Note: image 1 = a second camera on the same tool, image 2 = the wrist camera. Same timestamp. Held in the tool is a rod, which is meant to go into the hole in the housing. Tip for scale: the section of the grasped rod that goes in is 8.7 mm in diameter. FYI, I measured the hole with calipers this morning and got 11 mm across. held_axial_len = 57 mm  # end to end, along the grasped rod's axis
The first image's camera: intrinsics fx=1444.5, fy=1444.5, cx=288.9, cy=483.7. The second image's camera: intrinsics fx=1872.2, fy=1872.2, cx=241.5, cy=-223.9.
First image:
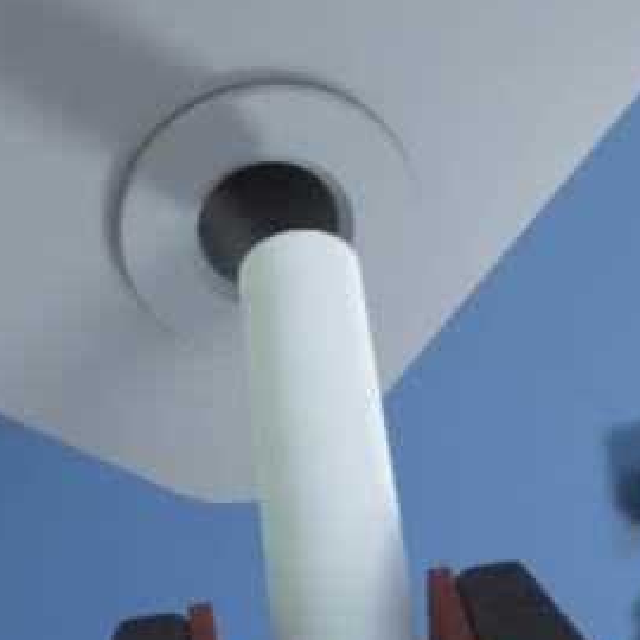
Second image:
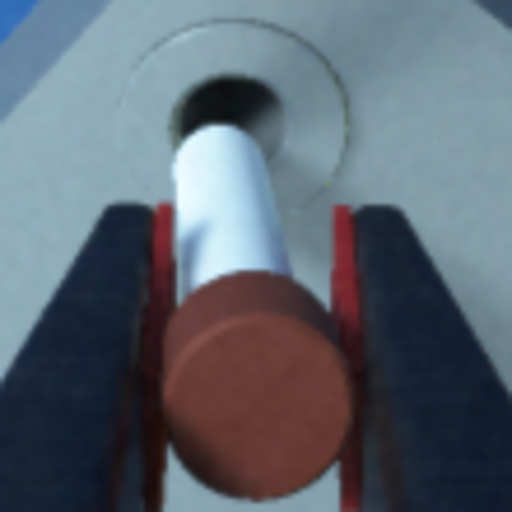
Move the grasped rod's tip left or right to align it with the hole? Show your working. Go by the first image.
Tip at (298, 274), hole at (270, 233)
Gap along the axis ≈ 7.0 mm
Pushed straight in, it lands at (285, 227)
Its miss has a component of 16.2 px right
Scale that way ≈ 13.2 px/mm
Offset = 16.2 / 13.2 = 1.2 mm
=> Left
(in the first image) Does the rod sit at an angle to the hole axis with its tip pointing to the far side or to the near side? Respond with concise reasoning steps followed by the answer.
Tip at (298, 274)
20 mm back along its center line: (327, 500)
If it were straight, that would be at (345, 439)
The difference has a component of 62.5 px to the far side
At about 12.38 px/mm, that's 62.5 / 12.38 = 5.0 mm
Its back end leans asin(5.0 / 20) = 14° that way, so its tip points to the near side
=> Near side
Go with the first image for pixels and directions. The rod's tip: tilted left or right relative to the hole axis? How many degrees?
6° right
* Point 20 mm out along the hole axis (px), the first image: (309, 381)
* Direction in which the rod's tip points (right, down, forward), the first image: [-0.09, -0.81, 0.58]
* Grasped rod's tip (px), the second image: (220, 169)
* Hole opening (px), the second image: (233, 129)
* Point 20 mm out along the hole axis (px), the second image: (230, 243)
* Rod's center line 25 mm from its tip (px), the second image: (233, 253)
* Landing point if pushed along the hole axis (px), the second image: (221, 132)
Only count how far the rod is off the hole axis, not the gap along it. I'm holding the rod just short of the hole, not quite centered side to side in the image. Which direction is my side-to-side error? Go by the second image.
Leftward.
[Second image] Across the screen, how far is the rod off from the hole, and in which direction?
1.2 mm to the left
